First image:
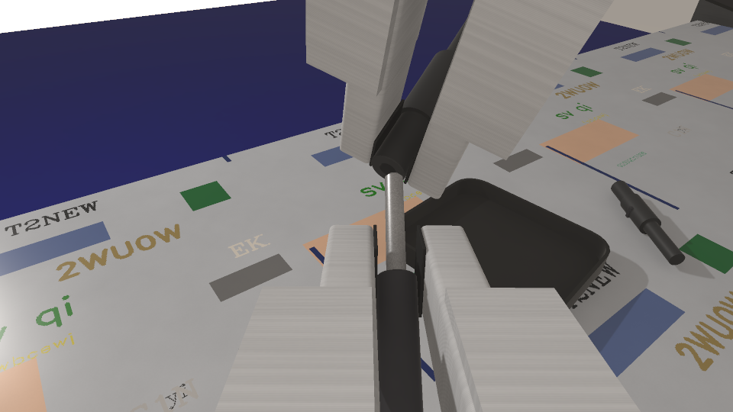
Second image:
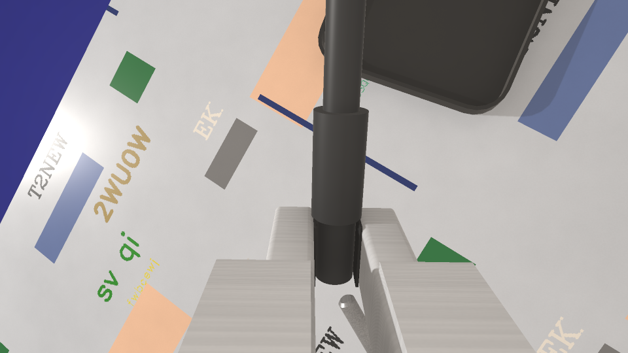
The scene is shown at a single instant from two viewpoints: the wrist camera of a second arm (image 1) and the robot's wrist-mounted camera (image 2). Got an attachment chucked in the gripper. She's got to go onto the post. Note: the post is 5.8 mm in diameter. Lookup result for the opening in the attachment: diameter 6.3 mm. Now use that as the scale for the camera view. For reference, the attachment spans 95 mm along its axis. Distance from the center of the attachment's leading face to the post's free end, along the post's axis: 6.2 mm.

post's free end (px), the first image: (393, 175)
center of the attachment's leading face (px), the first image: (387, 169)
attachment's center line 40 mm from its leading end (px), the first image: (434, 94)
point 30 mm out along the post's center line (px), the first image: (391, 102)
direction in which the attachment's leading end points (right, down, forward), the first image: [-0.47, 0.75, -0.46]
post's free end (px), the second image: (345, 298)
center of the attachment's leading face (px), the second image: (333, 274)
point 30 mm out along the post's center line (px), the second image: (303, 227)
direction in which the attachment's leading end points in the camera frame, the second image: [-0.02, 0.94, 0.34]
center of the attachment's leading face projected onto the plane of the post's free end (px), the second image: (341, 287)
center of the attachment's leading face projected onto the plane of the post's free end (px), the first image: (388, 185)
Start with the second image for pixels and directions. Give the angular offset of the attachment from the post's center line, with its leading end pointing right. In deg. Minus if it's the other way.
-27
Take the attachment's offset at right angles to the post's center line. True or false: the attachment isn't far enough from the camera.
False
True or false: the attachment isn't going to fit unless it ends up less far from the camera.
True
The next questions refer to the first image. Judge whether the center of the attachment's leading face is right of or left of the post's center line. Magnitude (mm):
left, 1.9 mm
